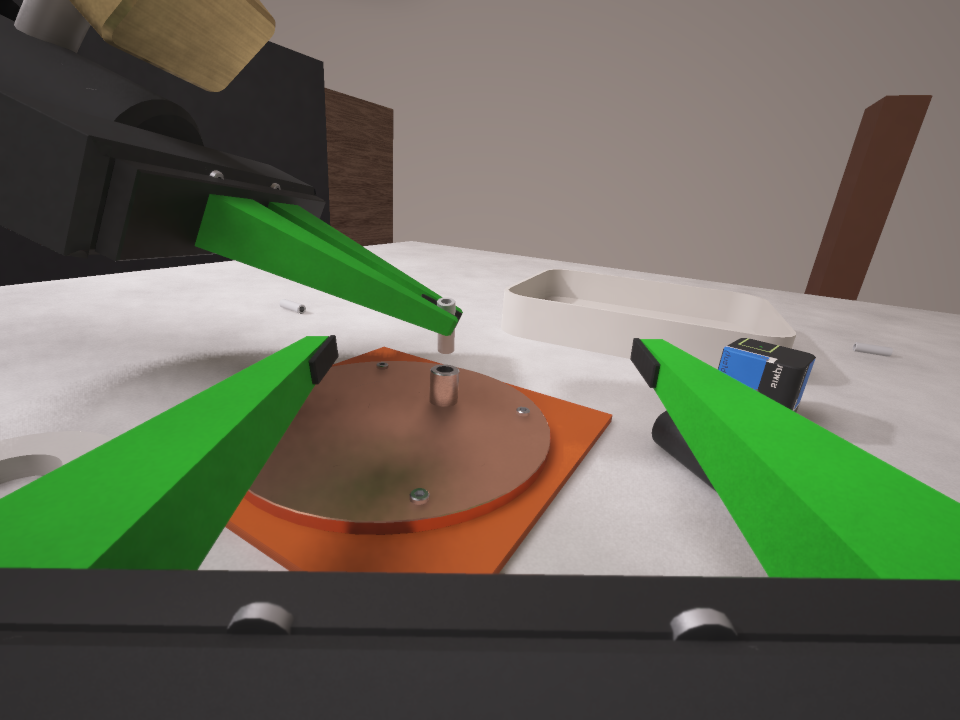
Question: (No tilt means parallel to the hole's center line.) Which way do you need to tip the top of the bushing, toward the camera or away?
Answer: away

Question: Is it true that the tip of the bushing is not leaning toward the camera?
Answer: Yes

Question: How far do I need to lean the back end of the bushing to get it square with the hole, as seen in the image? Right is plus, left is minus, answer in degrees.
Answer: 2.0°

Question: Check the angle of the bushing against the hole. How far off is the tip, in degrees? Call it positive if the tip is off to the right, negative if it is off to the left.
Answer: +2.0°
